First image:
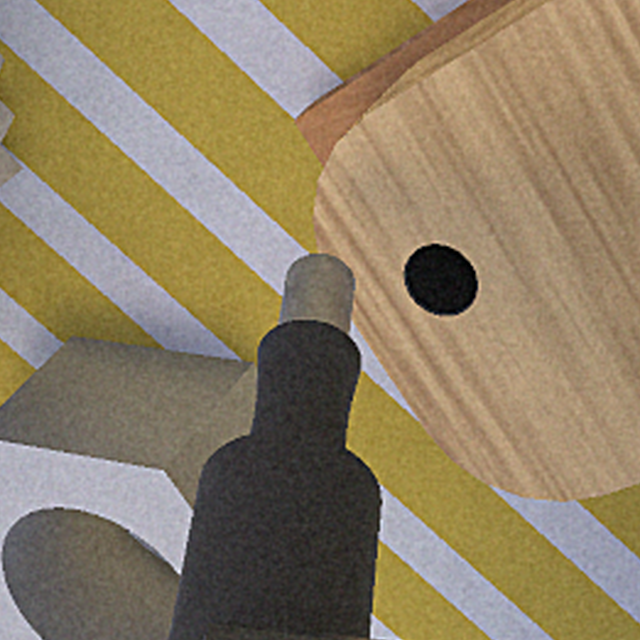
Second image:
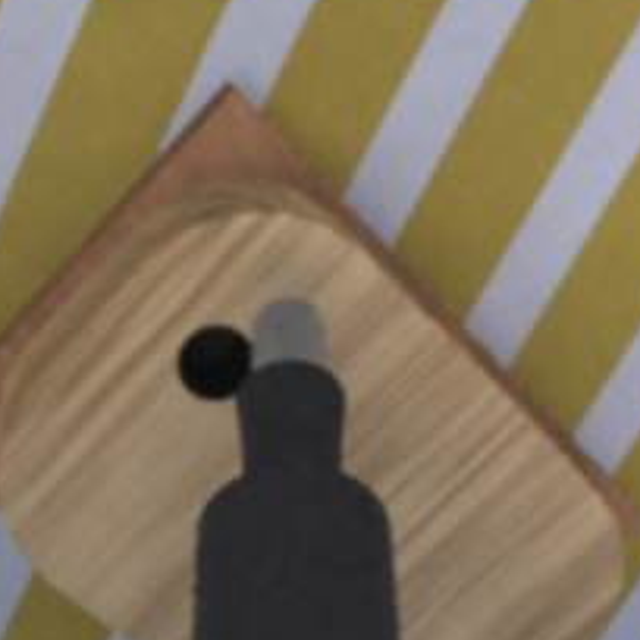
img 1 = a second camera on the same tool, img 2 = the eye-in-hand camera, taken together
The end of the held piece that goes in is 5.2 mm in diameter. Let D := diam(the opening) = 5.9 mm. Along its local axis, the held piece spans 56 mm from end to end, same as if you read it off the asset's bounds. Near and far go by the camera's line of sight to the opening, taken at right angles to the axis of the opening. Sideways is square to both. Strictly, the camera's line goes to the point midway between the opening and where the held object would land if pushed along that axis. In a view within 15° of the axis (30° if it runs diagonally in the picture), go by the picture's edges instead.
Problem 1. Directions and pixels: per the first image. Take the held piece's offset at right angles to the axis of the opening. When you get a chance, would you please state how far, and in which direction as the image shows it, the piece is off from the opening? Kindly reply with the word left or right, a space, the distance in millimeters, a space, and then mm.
left 7.3 mm

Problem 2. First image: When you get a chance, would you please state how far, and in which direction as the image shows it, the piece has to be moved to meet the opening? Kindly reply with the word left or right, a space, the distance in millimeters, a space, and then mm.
right 7.3 mm

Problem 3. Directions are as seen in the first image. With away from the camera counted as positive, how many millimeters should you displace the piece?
1.0 mm

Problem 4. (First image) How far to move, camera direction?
1.0 mm away from the camera.

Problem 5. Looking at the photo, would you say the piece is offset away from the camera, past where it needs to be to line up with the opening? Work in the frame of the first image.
No

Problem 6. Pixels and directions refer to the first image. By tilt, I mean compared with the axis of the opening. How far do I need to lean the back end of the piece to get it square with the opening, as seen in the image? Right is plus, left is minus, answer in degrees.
-20°

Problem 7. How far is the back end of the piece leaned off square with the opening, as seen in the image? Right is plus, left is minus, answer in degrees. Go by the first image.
20°

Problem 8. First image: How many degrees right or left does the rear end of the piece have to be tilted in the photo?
20° left.
